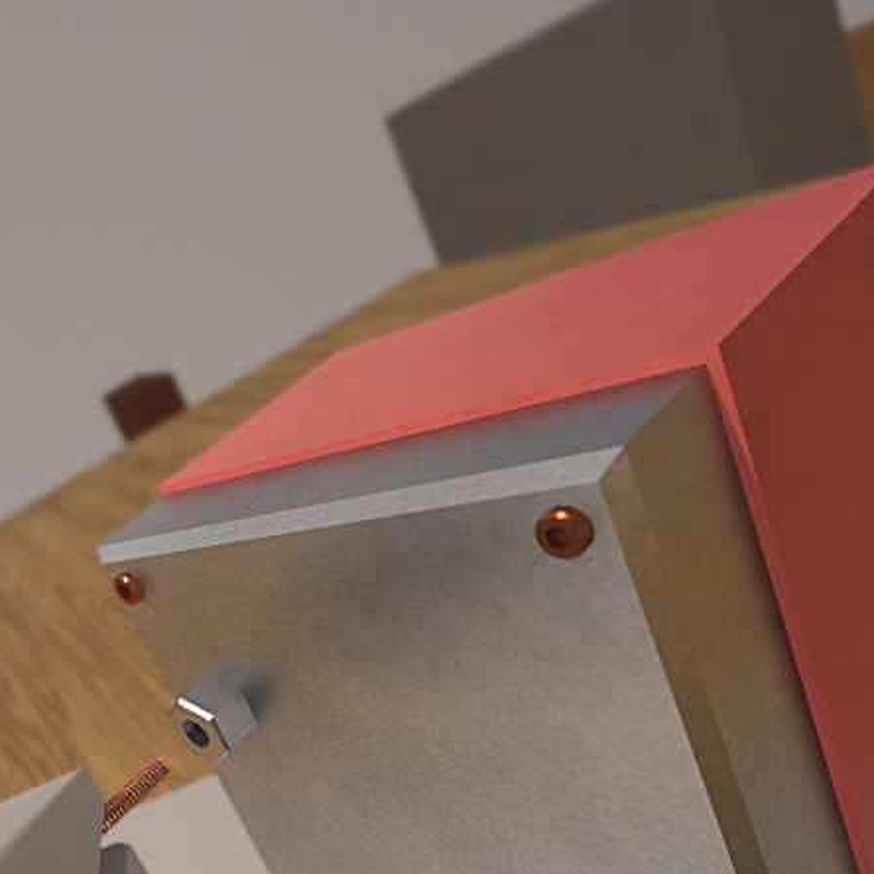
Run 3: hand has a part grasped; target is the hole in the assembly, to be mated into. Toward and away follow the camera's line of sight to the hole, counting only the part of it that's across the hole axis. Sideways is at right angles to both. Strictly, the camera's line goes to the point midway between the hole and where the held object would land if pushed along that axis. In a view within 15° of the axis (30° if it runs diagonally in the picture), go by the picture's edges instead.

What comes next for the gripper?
It's lined up and straight, so slide it straight in.
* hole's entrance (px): (196, 734)
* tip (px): (162, 765)
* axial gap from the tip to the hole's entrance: 6.5 mm
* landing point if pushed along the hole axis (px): (195, 734)
